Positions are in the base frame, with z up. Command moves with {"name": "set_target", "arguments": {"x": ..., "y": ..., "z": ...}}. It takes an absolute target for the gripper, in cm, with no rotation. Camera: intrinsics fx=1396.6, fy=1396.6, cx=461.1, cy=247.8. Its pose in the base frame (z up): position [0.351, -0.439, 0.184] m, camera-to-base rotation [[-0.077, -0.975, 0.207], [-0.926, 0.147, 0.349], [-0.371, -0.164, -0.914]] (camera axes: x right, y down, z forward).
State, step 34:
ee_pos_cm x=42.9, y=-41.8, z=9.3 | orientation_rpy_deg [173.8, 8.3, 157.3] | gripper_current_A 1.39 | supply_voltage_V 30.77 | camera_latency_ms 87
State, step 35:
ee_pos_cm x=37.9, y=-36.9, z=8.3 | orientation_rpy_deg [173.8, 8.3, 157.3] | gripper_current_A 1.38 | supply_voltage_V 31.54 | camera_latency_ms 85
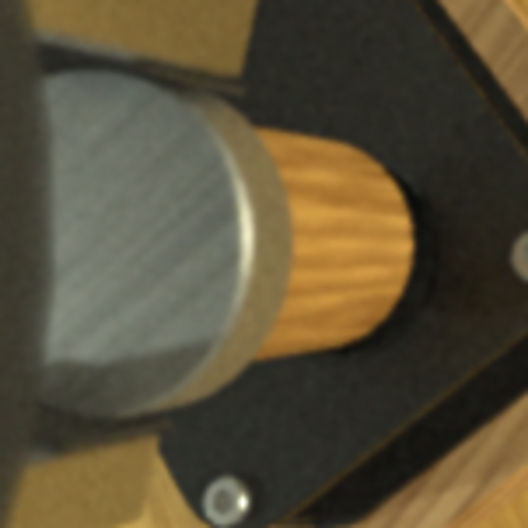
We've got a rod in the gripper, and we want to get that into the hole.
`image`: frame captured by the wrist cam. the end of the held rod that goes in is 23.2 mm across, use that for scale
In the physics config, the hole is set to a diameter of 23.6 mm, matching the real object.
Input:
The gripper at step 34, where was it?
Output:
x=42.9, y=-41.8, z=9.3

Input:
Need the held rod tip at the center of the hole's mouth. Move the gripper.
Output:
{"name": "set_target", "arguments": {"x": 37.9, "y": -36.7, "z": 7.4}}
